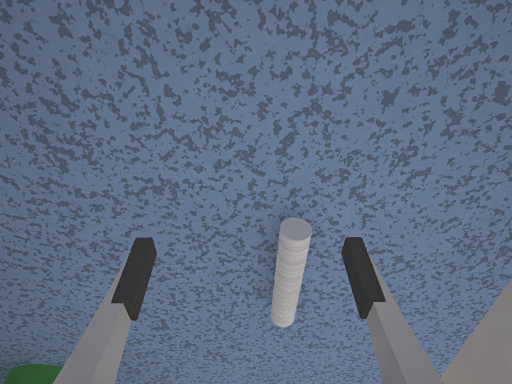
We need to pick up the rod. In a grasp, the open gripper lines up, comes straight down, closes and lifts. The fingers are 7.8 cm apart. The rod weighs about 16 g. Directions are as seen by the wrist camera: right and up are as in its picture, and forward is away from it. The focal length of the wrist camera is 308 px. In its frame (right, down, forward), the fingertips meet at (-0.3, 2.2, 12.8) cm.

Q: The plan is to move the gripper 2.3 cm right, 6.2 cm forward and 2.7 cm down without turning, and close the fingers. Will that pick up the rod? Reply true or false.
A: true

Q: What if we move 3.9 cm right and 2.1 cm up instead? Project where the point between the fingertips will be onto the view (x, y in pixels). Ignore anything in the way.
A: (342, 195)
